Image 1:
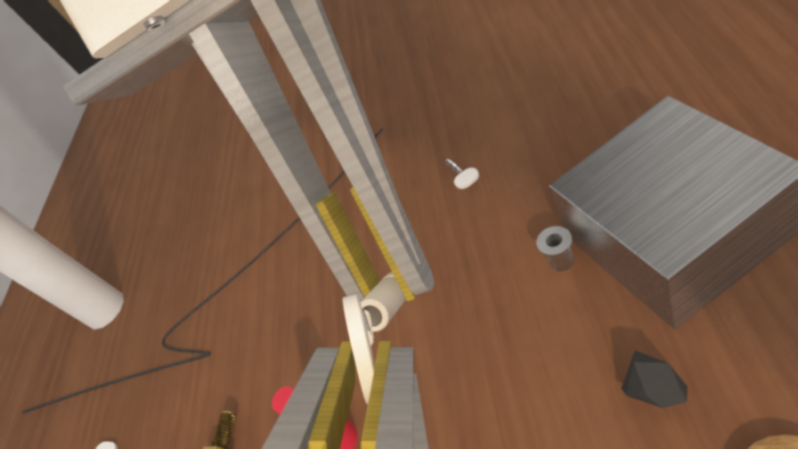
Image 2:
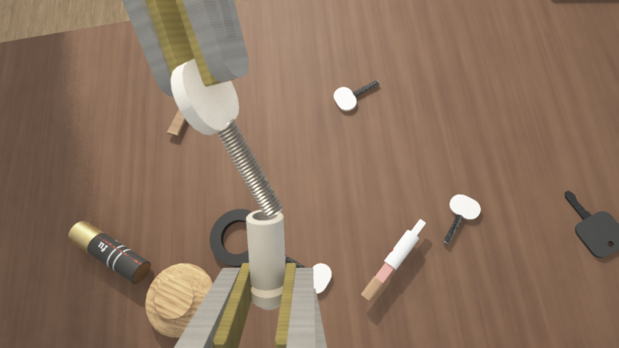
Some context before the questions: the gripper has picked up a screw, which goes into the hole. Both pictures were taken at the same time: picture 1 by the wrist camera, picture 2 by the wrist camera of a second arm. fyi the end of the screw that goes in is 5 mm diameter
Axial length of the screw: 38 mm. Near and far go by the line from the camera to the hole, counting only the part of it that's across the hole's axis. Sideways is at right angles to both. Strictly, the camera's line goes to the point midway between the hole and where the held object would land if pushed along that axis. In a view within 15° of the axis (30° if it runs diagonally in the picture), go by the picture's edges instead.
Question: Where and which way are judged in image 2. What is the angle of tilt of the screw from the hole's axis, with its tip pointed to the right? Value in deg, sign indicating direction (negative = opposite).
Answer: 25

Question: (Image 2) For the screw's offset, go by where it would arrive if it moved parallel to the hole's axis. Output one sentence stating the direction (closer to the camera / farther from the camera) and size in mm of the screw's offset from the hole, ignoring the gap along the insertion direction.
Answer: The screw is 0.9 mm closer to the camera.

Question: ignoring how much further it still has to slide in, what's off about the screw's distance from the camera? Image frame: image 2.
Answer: it's too close

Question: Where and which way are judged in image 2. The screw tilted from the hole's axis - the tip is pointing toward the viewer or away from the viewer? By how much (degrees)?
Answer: 0°
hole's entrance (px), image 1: x=371, y=316
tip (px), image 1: x=360, y=318
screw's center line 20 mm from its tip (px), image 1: x=361, y=336
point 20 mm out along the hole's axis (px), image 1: x=340, y=352
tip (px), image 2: x=274, y=212
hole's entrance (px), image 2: x=264, y=215
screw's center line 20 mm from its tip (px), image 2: x=231, y=137
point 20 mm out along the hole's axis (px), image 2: x=260, y=131
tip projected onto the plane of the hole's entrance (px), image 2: x=274, y=216
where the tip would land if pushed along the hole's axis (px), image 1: x=362, y=316

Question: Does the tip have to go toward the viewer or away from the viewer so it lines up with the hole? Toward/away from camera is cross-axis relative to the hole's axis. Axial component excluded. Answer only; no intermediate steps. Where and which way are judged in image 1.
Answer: toward
